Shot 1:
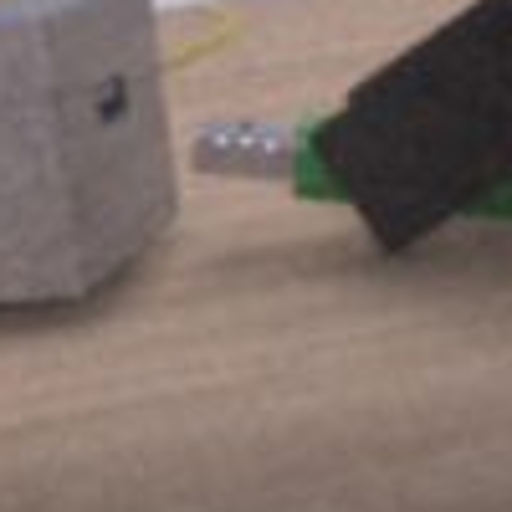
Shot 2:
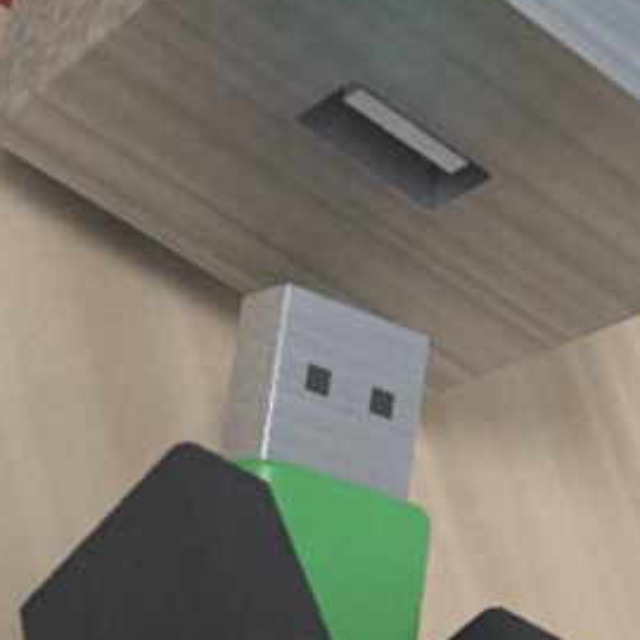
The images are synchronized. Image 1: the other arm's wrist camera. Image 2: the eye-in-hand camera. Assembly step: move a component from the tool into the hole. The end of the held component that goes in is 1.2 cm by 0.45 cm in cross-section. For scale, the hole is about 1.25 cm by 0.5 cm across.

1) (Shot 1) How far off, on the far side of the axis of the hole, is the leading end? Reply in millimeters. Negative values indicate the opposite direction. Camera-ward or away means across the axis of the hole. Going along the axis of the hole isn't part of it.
3.8
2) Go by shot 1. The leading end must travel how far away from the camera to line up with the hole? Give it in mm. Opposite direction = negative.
-3.8
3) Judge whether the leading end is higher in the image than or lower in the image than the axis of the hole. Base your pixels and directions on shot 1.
lower
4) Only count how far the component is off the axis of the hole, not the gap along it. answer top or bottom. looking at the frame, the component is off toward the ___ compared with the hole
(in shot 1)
bottom
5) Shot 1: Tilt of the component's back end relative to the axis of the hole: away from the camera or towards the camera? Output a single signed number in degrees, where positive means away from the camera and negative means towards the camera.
12
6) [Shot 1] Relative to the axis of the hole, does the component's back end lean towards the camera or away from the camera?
away
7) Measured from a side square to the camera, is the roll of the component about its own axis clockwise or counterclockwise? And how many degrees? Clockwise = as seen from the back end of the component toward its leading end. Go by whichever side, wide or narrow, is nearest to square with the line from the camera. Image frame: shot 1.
counterclockwise, 12°
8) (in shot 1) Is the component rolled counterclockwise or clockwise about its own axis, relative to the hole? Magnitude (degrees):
counterclockwise, 2°
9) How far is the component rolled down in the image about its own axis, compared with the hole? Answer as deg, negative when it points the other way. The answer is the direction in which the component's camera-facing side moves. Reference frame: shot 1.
2
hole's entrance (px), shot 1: (112, 100)
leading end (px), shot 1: (195, 143)
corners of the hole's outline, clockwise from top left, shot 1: (95, 87), (123, 71), (128, 112), (100, 130)
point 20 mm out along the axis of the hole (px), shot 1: (277, 84)
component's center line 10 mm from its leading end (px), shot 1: (279, 152)
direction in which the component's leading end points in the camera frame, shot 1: [-0.99, -0.10, 0.08]
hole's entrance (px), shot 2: (394, 147)
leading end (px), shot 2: (336, 315)
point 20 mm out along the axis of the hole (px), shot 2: (369, 408)
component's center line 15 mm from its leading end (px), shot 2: (304, 534)
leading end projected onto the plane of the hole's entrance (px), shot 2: (347, 213)
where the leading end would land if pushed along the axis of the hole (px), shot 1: (125, 149)
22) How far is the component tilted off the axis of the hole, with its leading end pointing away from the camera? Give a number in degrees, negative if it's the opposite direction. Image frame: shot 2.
-16
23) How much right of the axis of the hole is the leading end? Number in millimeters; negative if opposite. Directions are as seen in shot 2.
-2.4
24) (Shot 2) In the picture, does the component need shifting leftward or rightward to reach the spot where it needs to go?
It needs shifting rightward.
